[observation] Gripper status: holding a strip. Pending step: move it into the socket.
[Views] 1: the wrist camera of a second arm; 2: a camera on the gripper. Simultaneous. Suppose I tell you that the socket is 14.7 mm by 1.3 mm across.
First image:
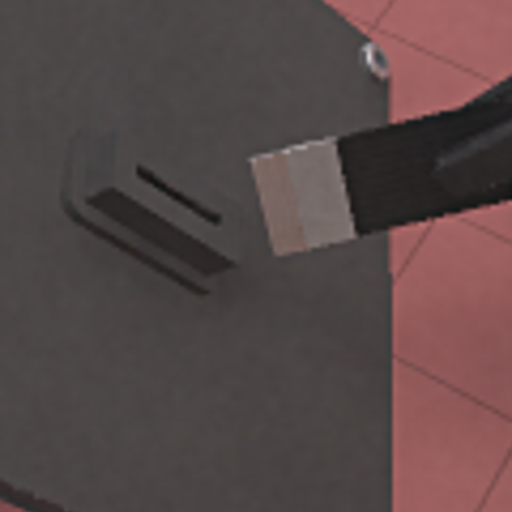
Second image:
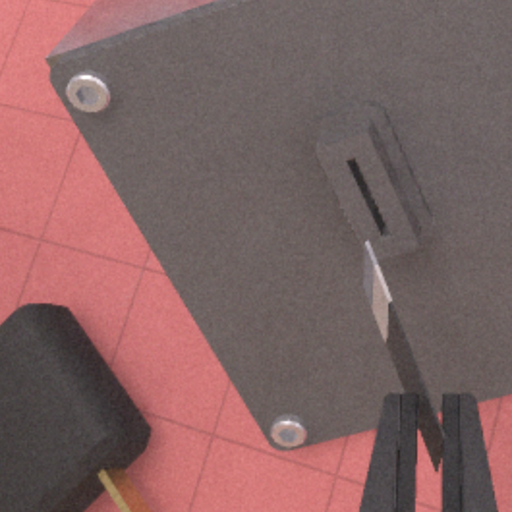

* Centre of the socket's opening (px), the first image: x=181, y=197
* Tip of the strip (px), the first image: x=262, y=208
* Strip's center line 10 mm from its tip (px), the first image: x=345, y=188
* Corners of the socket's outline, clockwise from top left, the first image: x=138, y=164, x=222, y=218, x=221, y=227, x=137, y=174
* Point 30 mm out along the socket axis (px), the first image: x=381, y=104
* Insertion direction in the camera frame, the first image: [-0.72, 0.34, 0.61]
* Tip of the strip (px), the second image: x=365, y=264
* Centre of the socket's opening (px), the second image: x=368, y=199
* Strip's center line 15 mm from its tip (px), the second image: x=401, y=355
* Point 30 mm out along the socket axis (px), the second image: x=346, y=332
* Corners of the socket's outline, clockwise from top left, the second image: x=346, y=162, x=354, y=159, x=390, y=236, x=382, y=238
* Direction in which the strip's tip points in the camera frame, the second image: [-0.38, -0.75, 0.54]
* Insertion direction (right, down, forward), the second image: [0.02, -0.46, 0.89]
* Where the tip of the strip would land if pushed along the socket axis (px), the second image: x=371, y=232
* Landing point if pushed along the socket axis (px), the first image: x=211, y=230
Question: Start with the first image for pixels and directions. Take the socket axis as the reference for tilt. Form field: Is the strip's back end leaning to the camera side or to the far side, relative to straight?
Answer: The back end leans 33° to the far side.
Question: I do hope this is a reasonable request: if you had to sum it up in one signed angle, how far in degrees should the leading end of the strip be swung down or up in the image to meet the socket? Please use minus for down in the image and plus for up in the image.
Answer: -11°
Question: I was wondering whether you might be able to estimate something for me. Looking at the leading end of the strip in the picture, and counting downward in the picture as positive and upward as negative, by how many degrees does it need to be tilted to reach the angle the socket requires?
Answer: +11°
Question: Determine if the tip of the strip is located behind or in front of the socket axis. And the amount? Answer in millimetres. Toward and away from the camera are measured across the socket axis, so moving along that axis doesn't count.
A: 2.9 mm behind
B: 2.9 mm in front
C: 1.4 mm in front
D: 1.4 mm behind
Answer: A
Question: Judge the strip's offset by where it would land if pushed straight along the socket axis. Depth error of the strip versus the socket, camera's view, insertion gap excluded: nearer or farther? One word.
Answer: farther
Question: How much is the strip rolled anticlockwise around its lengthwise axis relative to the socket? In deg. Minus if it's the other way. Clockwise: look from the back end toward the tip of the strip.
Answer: -20
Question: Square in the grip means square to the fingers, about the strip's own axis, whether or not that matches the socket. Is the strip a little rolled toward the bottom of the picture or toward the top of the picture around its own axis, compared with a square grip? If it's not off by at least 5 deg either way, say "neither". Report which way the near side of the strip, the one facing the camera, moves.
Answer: neither
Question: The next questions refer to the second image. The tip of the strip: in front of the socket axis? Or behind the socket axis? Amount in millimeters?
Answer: Behind, 5.8 mm
